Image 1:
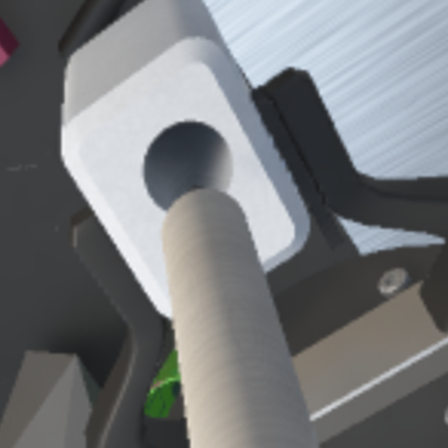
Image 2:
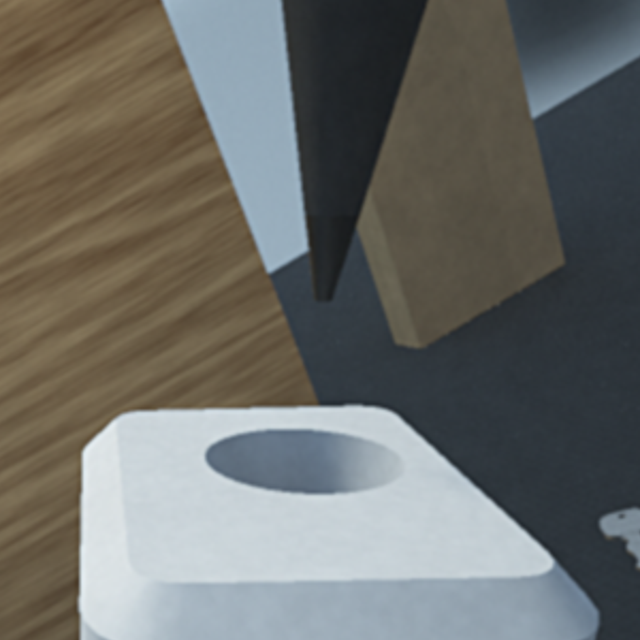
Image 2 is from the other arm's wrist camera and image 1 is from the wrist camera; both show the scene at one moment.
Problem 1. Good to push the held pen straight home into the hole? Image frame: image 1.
Yes. It's lined up and straight, so slide it straight in.
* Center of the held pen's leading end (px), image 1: [194, 188]
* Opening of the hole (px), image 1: [188, 170]
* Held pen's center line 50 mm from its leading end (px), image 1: [233, 361]
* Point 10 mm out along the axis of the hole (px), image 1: [193, 194]
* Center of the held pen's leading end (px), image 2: [323, 300]
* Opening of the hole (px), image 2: [302, 458]
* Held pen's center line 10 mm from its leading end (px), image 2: [346, 77]
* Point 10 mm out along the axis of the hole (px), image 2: [320, 271]
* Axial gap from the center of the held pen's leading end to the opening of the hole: 8.6 mm
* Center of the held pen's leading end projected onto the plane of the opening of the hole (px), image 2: [307, 457]
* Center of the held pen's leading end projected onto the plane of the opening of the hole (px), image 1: [189, 167]
